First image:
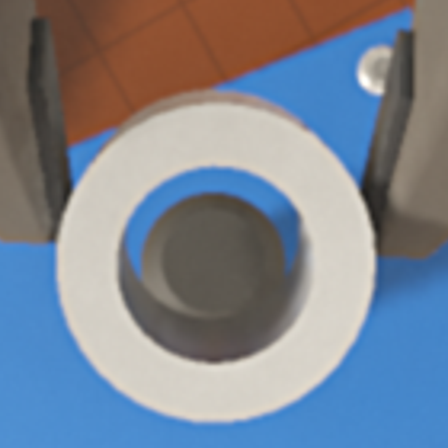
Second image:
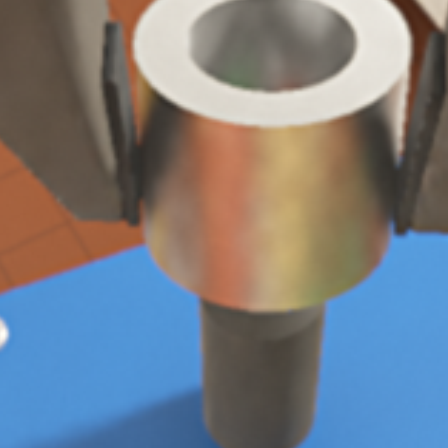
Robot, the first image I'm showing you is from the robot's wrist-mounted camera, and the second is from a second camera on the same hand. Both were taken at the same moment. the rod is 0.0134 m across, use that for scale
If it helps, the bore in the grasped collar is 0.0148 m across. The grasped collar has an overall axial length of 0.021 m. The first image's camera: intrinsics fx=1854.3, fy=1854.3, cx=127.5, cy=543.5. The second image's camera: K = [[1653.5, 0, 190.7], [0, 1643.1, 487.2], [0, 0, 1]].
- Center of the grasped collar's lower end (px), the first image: x=212, y=232
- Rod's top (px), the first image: x=213, y=261
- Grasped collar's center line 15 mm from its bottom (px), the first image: x=214, y=255
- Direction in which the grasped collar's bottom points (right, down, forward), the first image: [0.03, -0.28, 0.96]
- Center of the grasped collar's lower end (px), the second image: x=267, y=227
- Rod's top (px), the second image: x=263, y=273
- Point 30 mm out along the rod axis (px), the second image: x=268, y=90
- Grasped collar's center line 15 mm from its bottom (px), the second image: x=270, y=99
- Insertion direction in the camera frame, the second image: [0.02, 0.40, 0.92]
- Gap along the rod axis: 0.0100 m
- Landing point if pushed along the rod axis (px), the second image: x=265, y=281
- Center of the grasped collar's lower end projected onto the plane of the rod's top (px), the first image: x=210, y=250
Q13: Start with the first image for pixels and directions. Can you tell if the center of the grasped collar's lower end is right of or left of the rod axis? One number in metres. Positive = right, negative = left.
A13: -0.0002
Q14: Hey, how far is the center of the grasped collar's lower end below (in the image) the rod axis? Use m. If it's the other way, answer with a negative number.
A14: -0.0010
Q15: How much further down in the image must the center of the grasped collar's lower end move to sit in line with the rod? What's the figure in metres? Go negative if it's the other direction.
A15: 0.0010
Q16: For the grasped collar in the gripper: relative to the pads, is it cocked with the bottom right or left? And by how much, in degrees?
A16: 1 deg left
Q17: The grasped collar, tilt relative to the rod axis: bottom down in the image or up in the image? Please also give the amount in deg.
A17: 17 deg up
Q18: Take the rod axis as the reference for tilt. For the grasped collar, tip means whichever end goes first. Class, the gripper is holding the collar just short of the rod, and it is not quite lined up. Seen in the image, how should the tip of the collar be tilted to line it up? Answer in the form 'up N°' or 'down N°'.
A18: down 17°
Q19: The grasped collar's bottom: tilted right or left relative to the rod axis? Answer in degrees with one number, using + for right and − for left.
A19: 0
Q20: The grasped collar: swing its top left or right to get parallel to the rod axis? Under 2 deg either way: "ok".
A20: ok
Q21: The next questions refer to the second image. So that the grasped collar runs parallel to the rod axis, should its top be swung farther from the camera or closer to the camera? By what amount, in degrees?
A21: 17 deg closer
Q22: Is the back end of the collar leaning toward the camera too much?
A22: No
